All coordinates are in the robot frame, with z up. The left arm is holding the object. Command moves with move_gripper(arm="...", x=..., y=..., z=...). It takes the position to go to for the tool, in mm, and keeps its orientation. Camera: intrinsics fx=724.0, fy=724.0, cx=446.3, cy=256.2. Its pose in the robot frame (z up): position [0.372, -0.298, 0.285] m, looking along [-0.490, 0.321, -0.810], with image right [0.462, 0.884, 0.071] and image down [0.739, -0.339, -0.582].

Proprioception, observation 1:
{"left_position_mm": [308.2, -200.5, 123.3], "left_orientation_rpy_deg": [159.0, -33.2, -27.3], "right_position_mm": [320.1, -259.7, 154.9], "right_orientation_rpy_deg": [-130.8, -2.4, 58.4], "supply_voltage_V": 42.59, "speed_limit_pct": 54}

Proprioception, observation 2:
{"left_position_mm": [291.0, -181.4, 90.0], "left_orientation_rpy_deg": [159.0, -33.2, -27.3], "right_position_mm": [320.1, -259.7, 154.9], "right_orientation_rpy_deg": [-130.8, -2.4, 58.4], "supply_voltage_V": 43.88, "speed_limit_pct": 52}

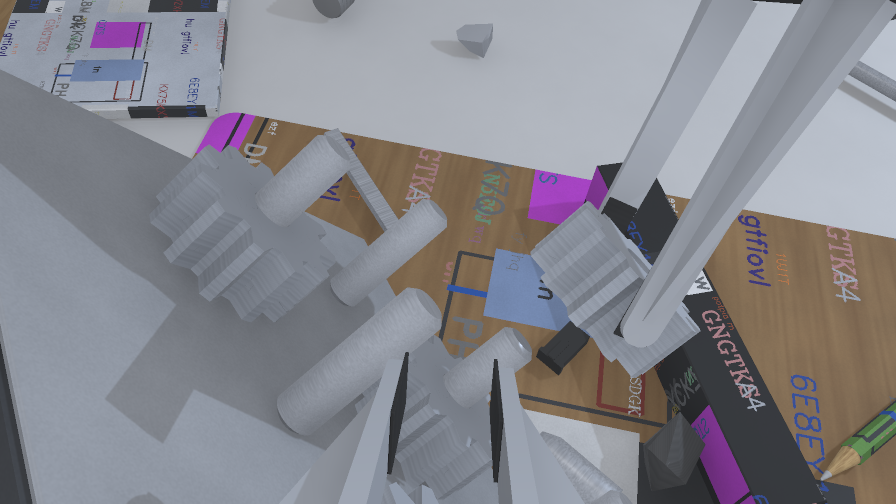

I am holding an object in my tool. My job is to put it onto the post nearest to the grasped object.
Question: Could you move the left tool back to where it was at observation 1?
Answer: move_gripper(arm="left", x=308.2, y=-200.5, z=123.3)
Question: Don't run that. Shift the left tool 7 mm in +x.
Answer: move_gripper(arm="left", x=298.0, y=-181.4, z=90.0)
